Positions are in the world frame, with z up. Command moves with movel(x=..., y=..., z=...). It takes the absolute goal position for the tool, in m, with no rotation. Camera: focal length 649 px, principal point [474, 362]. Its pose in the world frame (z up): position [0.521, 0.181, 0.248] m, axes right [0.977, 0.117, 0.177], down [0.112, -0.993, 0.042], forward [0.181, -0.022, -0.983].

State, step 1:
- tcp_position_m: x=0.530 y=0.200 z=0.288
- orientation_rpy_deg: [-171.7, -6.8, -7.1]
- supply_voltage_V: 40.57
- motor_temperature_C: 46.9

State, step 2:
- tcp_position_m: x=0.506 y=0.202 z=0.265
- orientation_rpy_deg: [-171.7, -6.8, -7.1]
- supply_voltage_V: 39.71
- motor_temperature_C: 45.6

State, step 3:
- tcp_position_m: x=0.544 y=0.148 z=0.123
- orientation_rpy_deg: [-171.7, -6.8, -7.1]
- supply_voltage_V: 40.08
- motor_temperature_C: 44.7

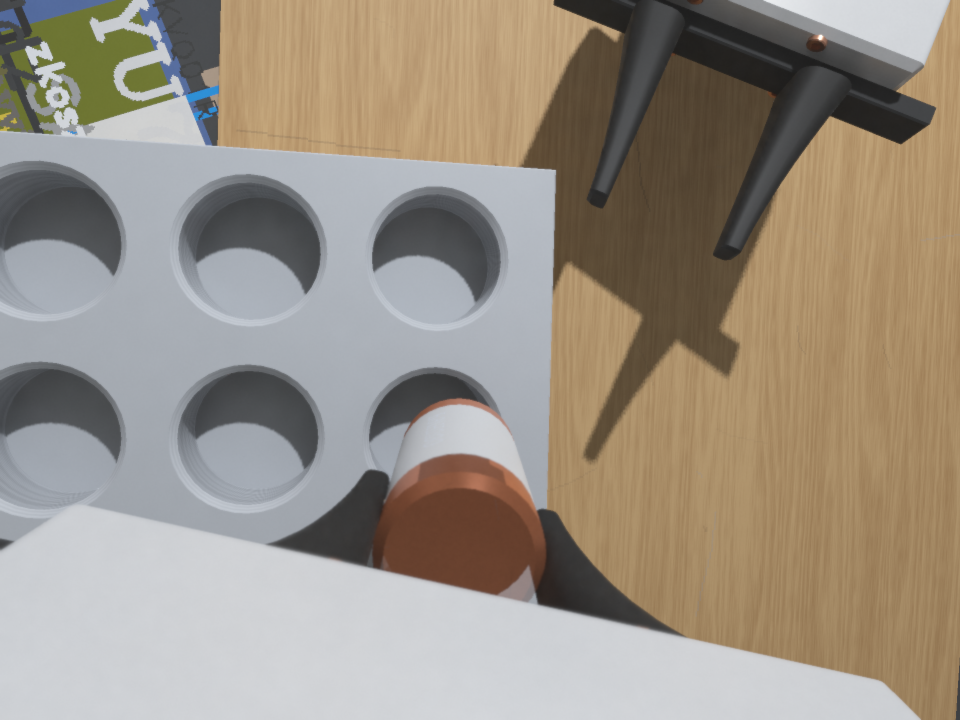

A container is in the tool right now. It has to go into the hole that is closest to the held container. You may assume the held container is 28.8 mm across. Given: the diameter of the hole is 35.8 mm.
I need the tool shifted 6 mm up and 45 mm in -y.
movel(x=0.544, y=0.103, z=0.129)
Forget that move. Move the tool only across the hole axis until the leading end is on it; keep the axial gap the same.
movel(x=0.540, y=0.149, z=0.123)
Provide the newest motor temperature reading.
44.7 C
